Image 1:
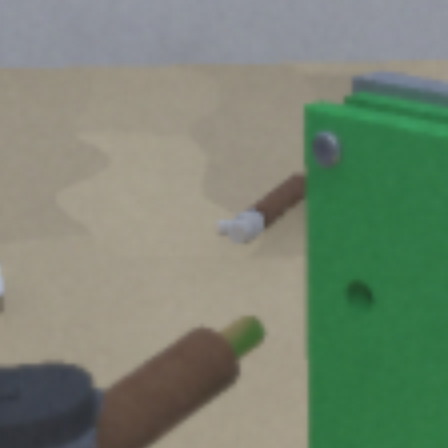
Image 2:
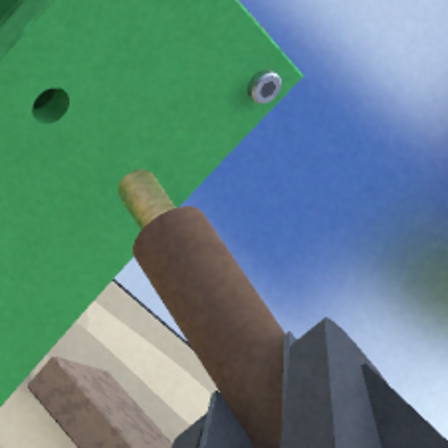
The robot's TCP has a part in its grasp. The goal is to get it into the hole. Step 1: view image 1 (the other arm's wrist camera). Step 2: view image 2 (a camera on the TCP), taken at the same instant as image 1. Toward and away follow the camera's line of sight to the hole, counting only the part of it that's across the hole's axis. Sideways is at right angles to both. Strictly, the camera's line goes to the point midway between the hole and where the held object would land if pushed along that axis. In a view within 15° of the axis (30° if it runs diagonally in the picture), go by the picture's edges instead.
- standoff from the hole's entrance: 21 mm

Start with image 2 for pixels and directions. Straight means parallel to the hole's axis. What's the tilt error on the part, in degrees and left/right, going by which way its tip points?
8° right

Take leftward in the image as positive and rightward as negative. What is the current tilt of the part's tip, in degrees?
-8°
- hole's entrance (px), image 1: (359, 297)
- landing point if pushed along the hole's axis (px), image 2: (55, 98)

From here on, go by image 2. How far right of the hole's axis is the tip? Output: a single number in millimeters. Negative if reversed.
1

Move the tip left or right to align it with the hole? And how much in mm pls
left, 1 mm
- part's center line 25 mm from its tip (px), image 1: (128, 417)
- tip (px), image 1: (253, 328)
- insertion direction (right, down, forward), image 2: [-0.57, -0.65, 0.49]

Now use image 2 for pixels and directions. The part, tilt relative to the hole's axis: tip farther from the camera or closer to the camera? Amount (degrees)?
closer, 8°
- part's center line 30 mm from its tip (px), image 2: (267, 385)
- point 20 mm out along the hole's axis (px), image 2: (123, 185)
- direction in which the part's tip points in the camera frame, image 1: [0.51, -0.42, 0.75]
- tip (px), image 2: (134, 182)
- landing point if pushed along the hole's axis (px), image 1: (357, 289)
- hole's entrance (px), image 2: (51, 106)

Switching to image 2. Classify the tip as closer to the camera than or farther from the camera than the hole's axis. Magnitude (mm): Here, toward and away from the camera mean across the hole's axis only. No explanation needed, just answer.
0 mm
